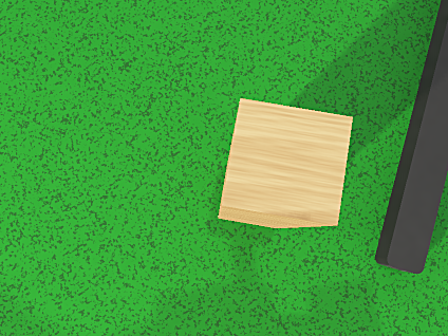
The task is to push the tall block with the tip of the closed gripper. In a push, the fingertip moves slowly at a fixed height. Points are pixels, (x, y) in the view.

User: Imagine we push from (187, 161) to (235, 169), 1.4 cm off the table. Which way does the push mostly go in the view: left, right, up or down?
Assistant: right

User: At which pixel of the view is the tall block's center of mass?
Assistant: (264, 183)

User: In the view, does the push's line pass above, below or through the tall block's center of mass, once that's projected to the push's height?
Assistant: Above it

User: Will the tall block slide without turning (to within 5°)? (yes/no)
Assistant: no
